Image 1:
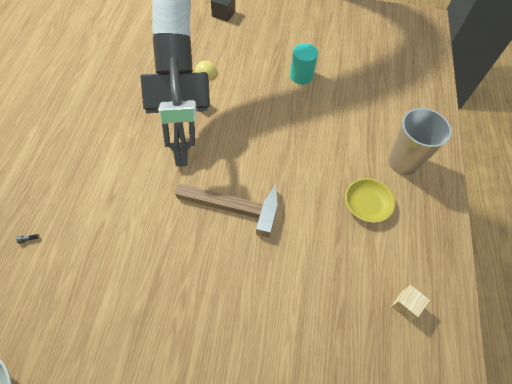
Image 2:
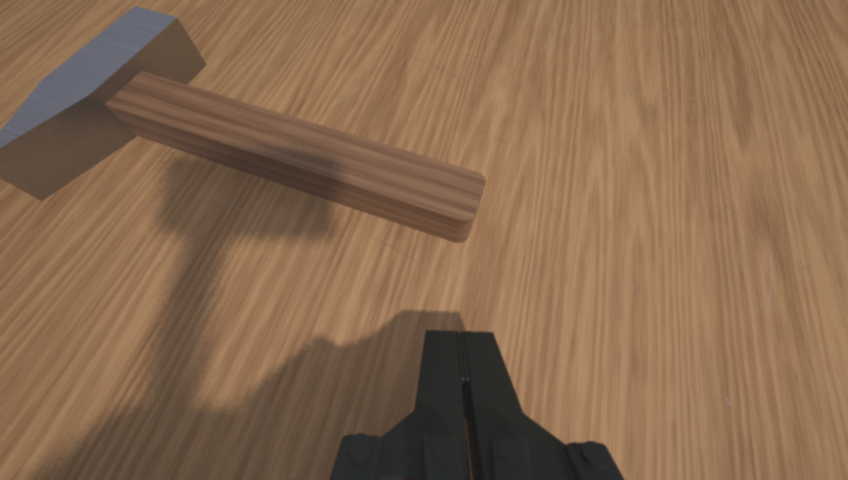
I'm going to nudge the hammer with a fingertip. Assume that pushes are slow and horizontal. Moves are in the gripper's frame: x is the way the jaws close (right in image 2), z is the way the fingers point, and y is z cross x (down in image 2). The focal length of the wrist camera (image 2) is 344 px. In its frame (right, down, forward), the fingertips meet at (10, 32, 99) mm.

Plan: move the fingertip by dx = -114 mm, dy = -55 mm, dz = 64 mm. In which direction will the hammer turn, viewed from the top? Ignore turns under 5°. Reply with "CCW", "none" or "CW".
CCW

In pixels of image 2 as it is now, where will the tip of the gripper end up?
(169, 120)

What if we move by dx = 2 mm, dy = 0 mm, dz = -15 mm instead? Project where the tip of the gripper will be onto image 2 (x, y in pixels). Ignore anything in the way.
(470, 389)

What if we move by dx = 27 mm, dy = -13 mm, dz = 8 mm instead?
(549, 298)
